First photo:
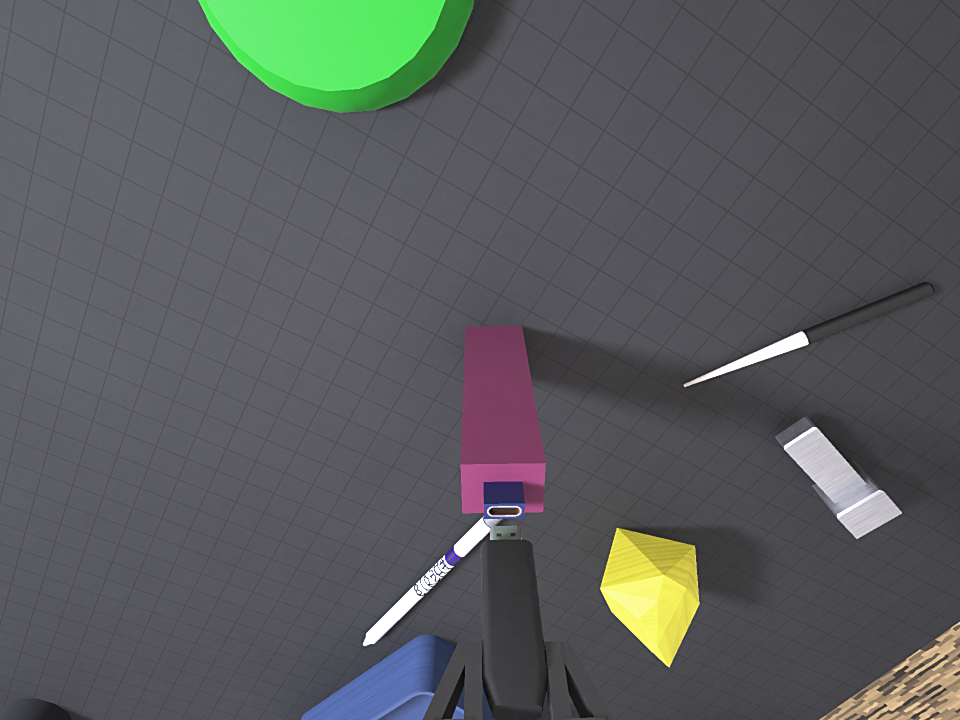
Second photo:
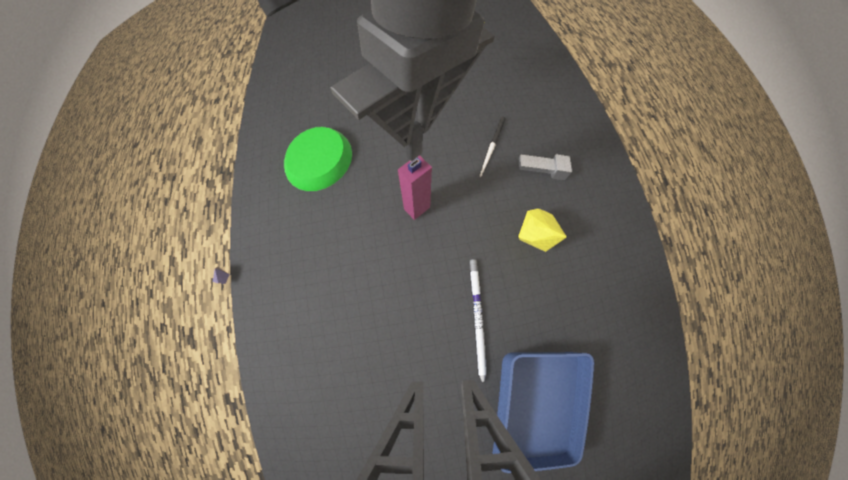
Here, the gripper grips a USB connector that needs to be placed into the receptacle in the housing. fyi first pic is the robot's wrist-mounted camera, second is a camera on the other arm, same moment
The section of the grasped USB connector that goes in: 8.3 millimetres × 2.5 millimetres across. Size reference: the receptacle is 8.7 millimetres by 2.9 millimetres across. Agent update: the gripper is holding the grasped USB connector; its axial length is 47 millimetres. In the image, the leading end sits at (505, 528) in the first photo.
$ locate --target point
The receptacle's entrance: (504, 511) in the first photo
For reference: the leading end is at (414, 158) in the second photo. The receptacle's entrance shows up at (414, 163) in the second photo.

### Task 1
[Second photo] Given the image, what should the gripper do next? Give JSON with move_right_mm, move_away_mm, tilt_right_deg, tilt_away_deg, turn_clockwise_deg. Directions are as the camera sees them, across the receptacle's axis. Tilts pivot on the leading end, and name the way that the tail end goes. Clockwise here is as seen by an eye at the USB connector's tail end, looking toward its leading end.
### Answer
{"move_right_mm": 0.1, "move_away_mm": -0.1, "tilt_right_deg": -2, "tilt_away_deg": 2, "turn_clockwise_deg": 0}
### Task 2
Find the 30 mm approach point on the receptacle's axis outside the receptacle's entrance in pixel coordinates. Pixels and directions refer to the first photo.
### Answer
(510, 602)
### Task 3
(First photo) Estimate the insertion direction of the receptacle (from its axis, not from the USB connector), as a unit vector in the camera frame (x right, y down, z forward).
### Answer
[-0.01, -0.47, 0.88]
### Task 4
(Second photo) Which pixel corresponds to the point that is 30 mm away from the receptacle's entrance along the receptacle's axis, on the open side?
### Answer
(413, 143)
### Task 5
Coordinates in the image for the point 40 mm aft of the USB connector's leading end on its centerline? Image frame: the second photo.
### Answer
(414, 131)
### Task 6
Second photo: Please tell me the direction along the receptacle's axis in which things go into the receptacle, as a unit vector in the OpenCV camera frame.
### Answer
[-0.01, 0.28, 0.96]
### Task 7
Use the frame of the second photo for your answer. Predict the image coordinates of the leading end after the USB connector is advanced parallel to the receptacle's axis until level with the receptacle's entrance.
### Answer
(414, 162)
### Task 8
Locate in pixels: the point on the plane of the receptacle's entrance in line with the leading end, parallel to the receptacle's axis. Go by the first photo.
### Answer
(504, 510)
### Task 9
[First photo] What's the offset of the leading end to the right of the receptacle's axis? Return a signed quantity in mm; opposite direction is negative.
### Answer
0.0
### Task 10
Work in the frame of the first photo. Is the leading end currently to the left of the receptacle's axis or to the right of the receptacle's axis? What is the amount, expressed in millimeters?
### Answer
0.0 mm
